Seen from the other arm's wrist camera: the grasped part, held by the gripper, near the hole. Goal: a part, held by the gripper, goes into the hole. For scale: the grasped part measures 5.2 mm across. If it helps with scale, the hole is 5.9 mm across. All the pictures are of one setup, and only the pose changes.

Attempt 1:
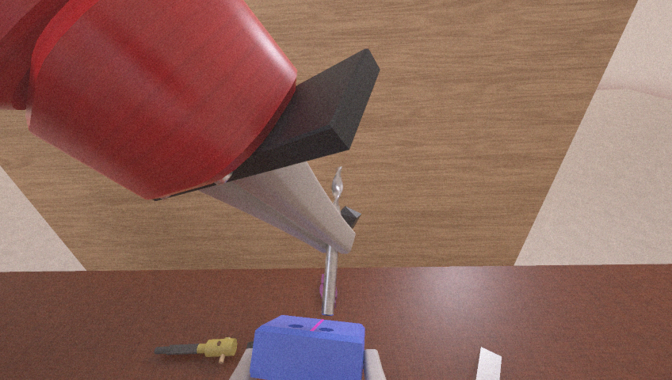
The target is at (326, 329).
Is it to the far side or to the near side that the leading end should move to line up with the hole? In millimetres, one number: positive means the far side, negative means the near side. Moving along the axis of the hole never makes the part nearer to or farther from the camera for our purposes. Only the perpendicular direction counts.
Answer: 0.0
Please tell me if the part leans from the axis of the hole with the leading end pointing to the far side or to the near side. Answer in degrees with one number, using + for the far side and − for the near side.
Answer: 0

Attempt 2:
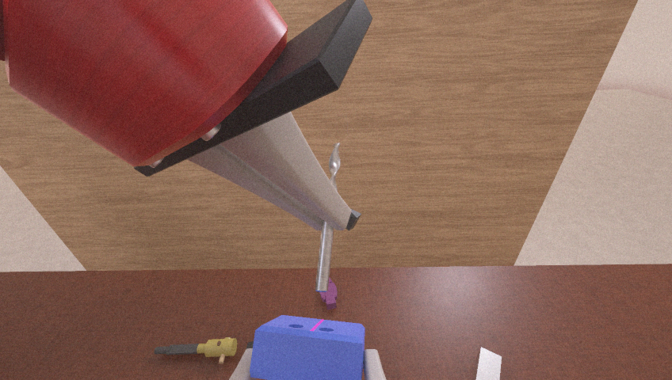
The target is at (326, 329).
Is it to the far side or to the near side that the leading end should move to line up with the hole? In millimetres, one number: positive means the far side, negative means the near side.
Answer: 3.1
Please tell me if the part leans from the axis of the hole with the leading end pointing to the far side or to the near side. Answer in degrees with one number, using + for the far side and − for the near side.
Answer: 3

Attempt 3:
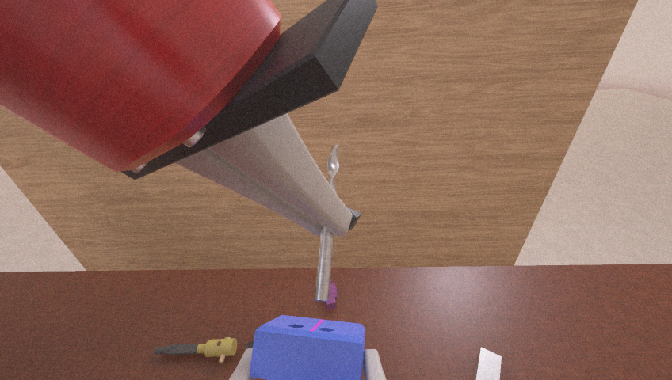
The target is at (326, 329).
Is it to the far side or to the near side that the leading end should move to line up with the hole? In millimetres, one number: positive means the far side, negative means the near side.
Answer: 10.8
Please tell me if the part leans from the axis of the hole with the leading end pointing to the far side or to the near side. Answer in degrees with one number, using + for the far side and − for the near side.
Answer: -2

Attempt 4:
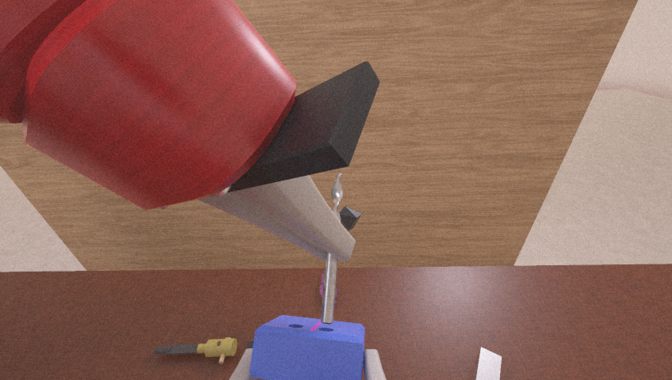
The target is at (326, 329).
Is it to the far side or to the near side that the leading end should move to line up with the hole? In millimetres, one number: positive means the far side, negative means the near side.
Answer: -0.2
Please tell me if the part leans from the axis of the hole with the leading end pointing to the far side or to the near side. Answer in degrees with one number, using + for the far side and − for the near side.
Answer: 0

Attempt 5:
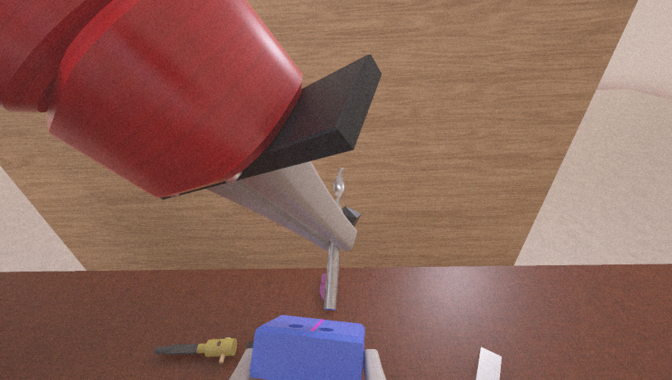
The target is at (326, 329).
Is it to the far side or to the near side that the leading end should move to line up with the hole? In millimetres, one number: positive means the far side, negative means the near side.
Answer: -1.0
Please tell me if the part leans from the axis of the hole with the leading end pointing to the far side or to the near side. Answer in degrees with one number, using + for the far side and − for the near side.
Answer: -4

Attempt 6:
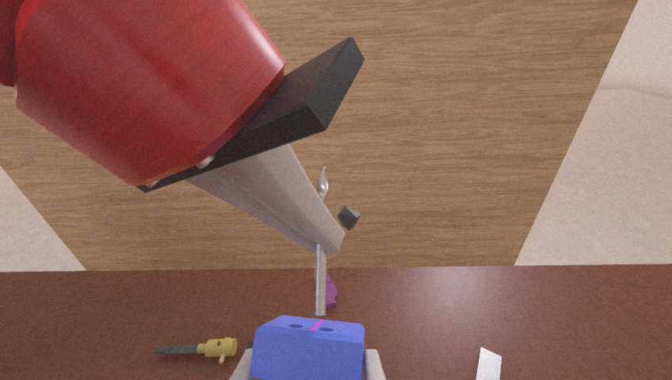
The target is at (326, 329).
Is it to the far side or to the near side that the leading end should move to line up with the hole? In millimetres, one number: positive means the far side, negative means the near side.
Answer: 2.7
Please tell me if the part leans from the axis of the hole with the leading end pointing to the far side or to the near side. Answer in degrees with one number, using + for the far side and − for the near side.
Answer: -3

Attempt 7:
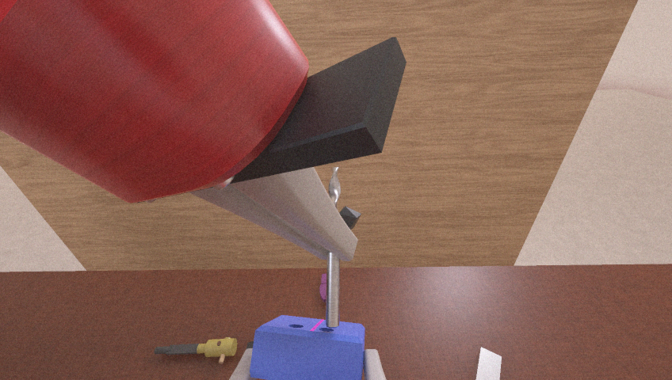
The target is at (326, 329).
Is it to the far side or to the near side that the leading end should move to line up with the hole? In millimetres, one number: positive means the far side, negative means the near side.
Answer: 4.1
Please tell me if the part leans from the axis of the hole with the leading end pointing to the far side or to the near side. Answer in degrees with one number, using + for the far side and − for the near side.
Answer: 5

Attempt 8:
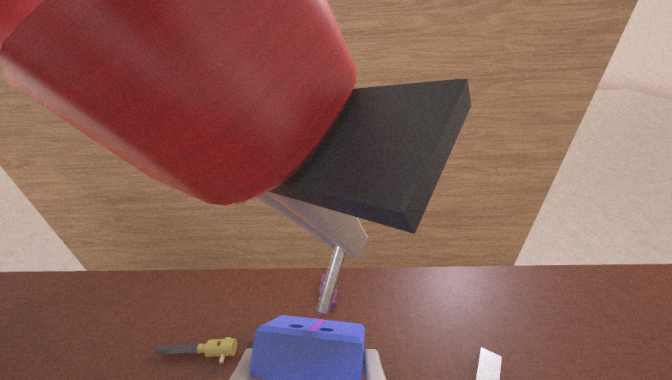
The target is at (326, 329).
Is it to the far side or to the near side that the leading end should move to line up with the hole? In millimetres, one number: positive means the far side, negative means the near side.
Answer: 2.1
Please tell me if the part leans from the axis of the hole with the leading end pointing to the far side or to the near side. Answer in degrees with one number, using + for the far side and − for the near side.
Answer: 11
